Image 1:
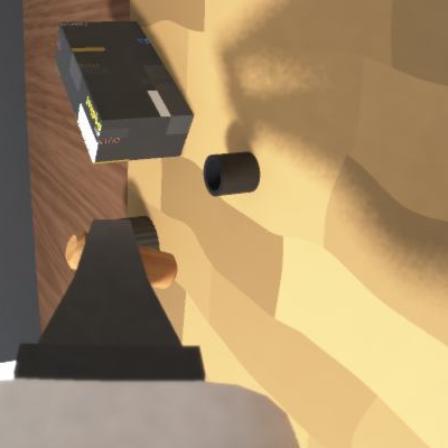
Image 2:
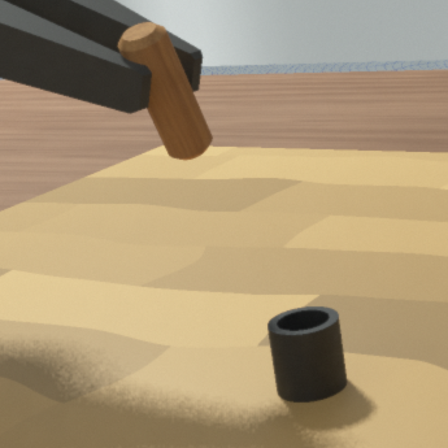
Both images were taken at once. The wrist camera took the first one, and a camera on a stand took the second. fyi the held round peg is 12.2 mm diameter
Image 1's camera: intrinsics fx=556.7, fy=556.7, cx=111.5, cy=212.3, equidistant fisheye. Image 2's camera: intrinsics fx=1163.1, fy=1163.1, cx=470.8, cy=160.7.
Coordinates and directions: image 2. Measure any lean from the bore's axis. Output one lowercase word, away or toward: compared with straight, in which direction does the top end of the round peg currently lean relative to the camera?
toward
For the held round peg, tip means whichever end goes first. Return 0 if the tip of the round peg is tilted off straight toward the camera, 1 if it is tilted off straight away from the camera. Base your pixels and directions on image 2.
1
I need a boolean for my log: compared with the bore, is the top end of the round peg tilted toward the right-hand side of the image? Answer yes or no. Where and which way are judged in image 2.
no
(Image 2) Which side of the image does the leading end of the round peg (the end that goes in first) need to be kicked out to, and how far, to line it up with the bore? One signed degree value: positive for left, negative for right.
12.3°
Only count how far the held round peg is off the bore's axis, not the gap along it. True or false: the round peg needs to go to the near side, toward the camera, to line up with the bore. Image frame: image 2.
True
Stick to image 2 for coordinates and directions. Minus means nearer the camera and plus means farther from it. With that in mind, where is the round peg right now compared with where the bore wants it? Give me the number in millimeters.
+38.8 mm
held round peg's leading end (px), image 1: (170, 272)
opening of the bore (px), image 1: (213, 175)
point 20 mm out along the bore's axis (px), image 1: (168, 180)
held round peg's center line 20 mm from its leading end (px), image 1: (117, 259)
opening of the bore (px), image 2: (303, 320)
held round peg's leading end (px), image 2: (192, 150)
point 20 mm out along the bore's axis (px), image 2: (292, 241)
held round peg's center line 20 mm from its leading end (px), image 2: (164, 86)
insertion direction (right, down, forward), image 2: [0.09, 0.96, 0.26]
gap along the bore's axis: 36.4 mm
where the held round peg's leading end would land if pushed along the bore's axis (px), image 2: (213, 281)
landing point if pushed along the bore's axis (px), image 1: (261, 256)
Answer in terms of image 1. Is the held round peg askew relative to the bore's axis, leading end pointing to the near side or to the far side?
far side
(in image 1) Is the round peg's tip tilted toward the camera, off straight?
No.
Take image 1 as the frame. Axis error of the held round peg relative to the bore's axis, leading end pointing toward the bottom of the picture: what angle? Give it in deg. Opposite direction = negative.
20.3
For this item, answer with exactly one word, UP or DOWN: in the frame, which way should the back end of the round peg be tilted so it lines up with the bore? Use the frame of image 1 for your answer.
DOWN
